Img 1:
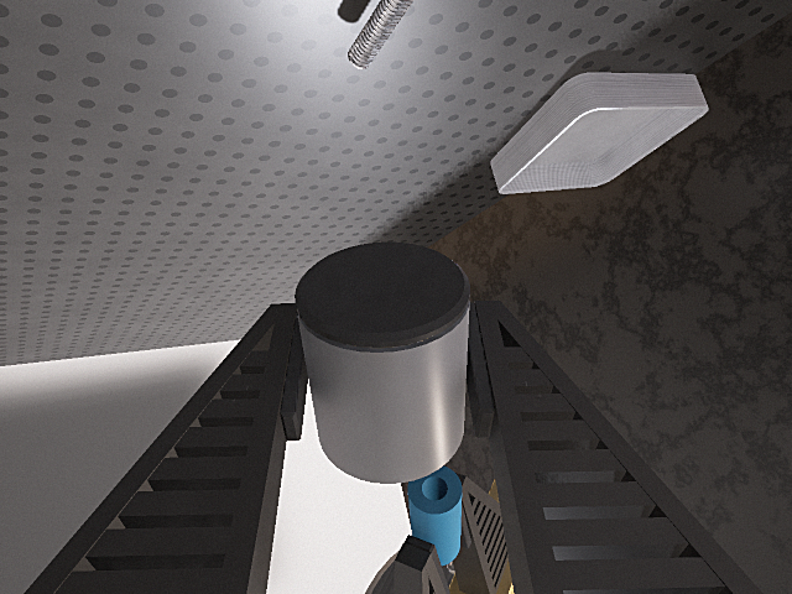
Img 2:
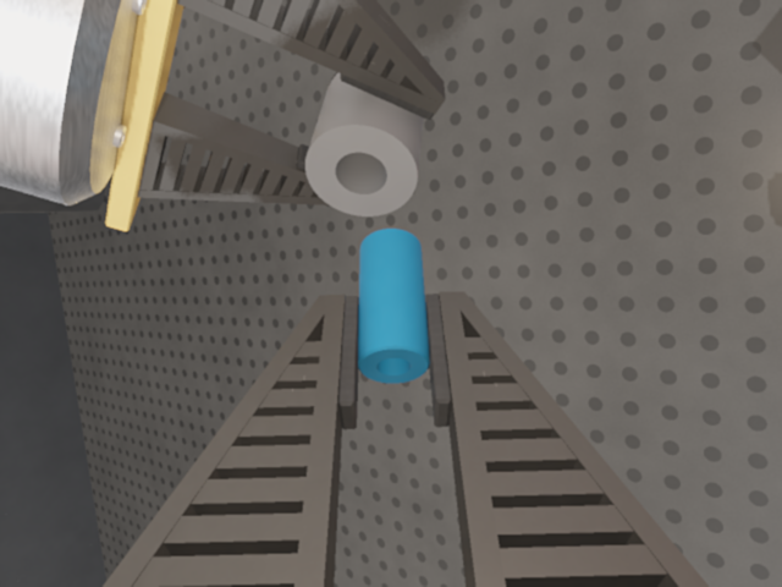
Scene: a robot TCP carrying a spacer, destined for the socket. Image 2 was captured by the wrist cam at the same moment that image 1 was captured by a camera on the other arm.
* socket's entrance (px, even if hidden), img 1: (390, 422)
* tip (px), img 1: (434, 488)
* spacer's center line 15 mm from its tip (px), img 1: (435, 521)
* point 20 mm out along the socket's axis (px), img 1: (395, 492)
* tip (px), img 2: (390, 250)
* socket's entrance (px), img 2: (361, 174)
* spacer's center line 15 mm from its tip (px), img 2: (392, 314)
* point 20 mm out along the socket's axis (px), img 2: (348, 234)
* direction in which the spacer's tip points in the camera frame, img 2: [-0.02, -0.79, 0.61]
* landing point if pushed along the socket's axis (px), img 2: (402, 160)
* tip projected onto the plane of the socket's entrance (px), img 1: (434, 395)

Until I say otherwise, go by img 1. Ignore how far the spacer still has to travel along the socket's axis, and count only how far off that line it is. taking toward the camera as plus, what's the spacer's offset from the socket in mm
-6.6 mm

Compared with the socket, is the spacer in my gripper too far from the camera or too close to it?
It's too far from the camera.

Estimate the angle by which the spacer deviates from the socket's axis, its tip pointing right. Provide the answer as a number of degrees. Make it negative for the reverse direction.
-1.3

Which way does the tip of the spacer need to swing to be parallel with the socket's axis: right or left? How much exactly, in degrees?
right, 1.3 degrees

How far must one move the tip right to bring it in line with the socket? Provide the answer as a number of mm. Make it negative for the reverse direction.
-8.2

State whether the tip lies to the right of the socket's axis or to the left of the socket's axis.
right

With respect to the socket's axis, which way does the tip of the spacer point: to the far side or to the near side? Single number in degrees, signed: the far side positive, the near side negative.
-6.7

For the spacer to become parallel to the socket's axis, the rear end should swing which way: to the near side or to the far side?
near side

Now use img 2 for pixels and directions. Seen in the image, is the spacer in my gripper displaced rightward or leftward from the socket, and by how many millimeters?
Rightward, 8.8 mm

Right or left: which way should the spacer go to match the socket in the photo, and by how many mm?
Left, 8.8 mm
